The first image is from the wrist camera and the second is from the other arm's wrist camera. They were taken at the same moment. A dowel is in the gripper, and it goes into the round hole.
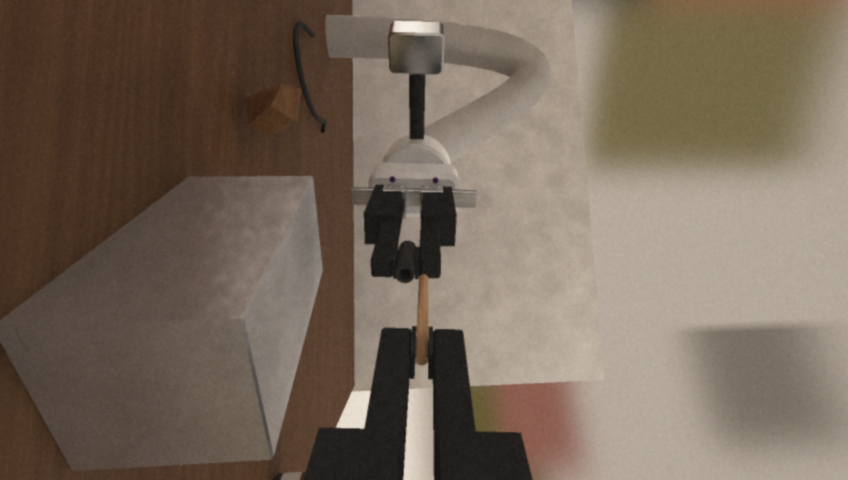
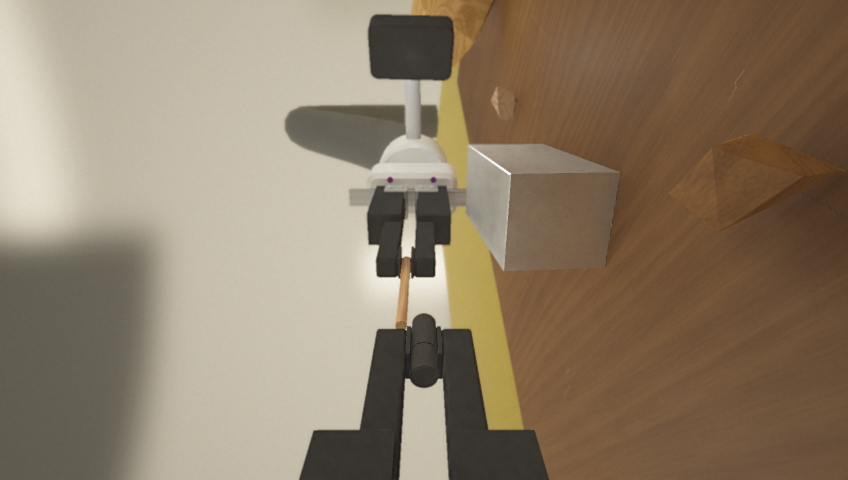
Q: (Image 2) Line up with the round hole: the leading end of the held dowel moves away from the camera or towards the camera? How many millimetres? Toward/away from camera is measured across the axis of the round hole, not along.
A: Towards, 2 mm

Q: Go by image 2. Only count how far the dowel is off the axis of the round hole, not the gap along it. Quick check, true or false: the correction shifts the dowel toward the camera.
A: True

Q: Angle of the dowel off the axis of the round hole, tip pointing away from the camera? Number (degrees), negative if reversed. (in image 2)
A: 0

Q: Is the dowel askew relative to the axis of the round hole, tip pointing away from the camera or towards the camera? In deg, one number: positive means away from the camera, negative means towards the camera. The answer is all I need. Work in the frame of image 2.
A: 0
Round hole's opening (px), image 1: (404, 274)
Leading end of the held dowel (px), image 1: (423, 278)
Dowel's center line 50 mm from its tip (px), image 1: (422, 339)
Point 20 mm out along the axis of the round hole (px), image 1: (402, 295)
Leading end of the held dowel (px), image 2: (401, 326)
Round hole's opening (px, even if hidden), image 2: (424, 323)
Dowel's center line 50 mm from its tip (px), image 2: (405, 270)
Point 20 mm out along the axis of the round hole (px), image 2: (424, 297)
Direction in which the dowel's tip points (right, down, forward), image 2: [0.00, 0.40, -0.92]
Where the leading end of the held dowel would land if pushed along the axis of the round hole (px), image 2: (400, 326)
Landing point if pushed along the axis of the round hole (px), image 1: (423, 278)
